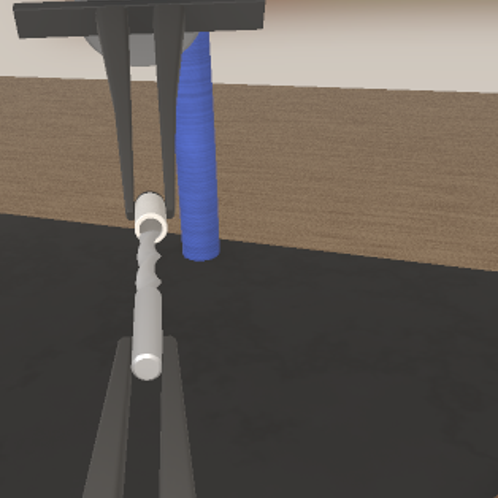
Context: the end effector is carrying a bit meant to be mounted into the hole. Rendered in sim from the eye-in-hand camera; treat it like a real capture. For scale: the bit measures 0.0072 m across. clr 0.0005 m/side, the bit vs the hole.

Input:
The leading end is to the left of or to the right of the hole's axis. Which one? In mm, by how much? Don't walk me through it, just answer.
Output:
Left, 0.6 mm
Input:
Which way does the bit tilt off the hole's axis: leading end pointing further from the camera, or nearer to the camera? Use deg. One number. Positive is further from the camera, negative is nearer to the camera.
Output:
1
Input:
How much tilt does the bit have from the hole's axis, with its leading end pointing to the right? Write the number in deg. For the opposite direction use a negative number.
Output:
1
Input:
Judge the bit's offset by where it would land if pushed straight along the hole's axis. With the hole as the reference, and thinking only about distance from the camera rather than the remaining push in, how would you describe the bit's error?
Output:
Closer to the camera than the target
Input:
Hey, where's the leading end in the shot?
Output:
(149, 235)
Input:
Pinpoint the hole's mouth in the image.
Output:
(150, 229)
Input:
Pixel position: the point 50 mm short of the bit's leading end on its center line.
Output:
(148, 307)
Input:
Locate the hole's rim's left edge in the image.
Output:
(139, 229)
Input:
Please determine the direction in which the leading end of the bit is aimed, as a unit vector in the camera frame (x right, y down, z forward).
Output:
[-0.03, -0.49, 0.87]
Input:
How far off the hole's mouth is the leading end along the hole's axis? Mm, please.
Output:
15.2 mm
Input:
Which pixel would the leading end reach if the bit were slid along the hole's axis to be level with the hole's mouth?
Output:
(148, 218)
